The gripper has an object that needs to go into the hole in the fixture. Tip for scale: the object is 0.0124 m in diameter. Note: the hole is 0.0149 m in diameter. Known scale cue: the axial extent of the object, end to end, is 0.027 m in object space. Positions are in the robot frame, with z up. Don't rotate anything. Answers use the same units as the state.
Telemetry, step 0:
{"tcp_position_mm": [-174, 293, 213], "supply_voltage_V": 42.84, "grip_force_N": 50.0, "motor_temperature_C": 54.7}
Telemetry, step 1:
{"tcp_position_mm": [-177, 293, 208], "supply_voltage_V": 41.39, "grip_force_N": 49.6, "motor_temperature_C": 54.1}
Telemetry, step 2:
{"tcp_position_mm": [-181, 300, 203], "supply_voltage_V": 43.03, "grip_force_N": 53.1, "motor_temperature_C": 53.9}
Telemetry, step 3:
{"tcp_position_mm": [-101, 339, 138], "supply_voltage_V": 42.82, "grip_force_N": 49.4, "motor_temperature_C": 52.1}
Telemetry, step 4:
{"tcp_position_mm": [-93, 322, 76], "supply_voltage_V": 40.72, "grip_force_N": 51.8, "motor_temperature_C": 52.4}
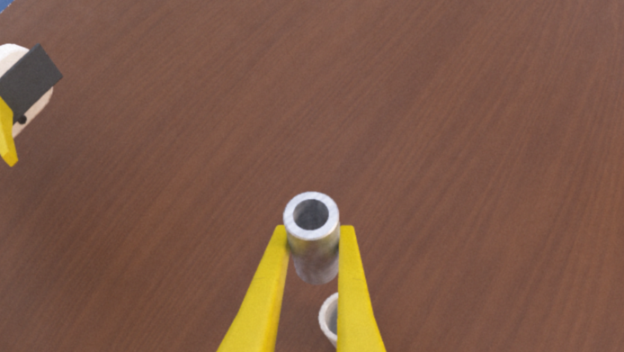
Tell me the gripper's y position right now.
322
